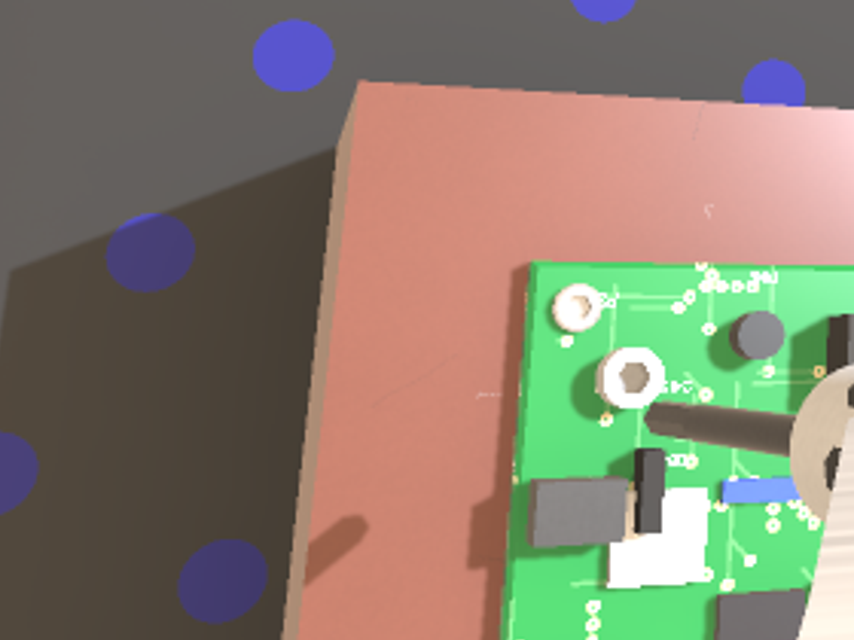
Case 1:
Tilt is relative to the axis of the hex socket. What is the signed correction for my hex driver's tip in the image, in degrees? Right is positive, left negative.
11°

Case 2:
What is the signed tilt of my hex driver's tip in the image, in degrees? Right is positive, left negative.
-11°

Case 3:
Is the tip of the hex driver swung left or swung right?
It's swung left.

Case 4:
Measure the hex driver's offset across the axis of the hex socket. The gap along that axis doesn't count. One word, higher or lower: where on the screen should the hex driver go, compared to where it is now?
higher

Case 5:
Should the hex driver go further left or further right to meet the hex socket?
right

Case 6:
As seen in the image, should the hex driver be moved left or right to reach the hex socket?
Right

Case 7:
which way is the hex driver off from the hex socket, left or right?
left
